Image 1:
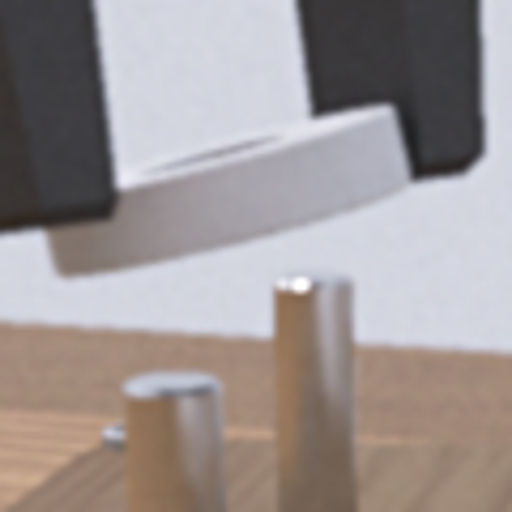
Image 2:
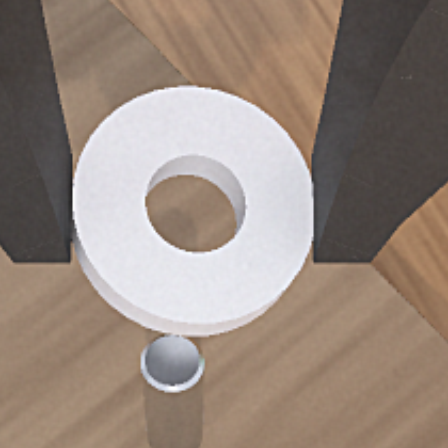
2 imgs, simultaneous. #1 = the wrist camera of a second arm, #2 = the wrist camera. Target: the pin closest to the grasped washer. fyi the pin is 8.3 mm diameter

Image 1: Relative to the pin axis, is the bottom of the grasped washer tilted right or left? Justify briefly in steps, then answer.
Bottom at (232, 230)
10 mm back along its center line: (200, 106)
If it were straight, that would be at (228, 103)
The difference has a component of 28.5 px left
At about 12.8 px/mm, that's 28.5 / 12.8 = 2.2 mm
Its tail end leans asin(2.2 / 10) = 13° that way, so its bottom points right
Answer: Right

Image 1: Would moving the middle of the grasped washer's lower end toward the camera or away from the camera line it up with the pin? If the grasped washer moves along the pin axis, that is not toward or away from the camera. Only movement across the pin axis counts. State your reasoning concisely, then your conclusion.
Image 1: bottom at (232, 230), pin at (172, 380)
Image 2: bottom at (188, 221), pin at (172, 360)
Let g be the gap along the axis, d the offset away from image 1's camera, and s the offset to the right in image 1
s ≈ 5.3 mm
In image 1 it looks 11.7 mm out along the axis: 0.98 g + 0.19 d = 11.7
In image 2 it looks 16.7 mm out along the axis: 0.41 g - 0.73 d + 0.55 s = 16.7
Solving: g = 14.1 mm, d = -11.0 mm
Answer: Away

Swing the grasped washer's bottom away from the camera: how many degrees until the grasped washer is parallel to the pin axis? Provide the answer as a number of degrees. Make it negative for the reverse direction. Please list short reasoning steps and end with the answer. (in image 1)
If it were straight, the grasped washer would be seen about 82° from end-on
It's seen about 85° from end-on
Its tail end leans 85 - 82 = 3° away from the camera, so its bottom points toward the camera
Answer: 3

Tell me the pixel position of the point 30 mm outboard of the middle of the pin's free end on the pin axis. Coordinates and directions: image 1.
(160, 20)

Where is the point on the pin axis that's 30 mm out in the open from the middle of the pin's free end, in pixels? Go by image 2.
(168, 245)

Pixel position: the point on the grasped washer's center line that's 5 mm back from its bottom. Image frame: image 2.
(194, 207)

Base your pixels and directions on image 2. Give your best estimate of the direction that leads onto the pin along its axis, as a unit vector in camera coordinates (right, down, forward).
[0.00, 0.32, 0.95]

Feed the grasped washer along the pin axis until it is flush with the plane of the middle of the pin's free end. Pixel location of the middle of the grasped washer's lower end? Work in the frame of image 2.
(188, 276)

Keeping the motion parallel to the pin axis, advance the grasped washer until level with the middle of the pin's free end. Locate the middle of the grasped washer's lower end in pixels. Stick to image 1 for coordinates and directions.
(237, 405)
